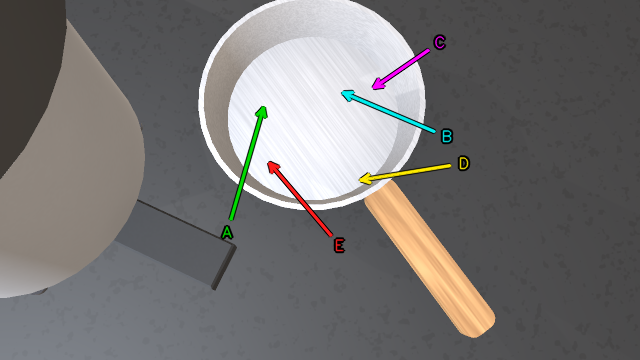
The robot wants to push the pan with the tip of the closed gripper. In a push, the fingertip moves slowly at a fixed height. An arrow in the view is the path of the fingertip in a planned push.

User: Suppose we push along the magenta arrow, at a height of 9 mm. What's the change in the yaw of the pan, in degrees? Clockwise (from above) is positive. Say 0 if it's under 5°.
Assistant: 0

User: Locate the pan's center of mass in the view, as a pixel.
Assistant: (318, 119)
